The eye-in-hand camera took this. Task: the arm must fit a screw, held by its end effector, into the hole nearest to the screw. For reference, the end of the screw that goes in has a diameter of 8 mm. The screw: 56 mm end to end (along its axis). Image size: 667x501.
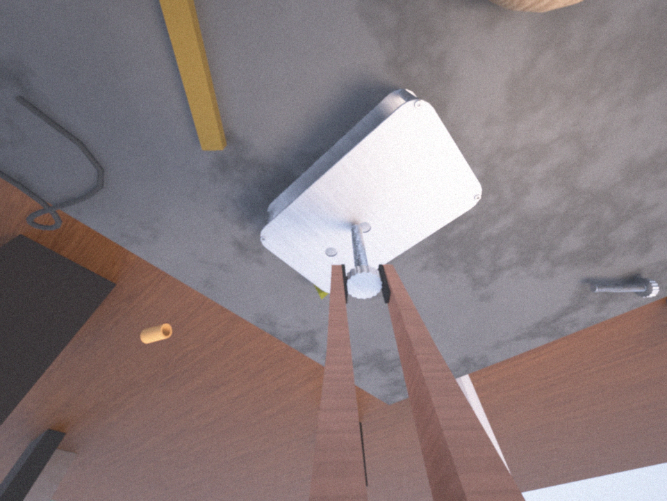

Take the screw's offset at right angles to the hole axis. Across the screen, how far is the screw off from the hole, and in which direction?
5.7 mm to the left
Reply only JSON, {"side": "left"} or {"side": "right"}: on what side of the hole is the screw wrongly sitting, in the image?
{"side": "left"}
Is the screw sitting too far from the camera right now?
No
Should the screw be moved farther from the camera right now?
Yes
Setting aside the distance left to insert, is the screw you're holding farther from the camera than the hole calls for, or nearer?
Nearer
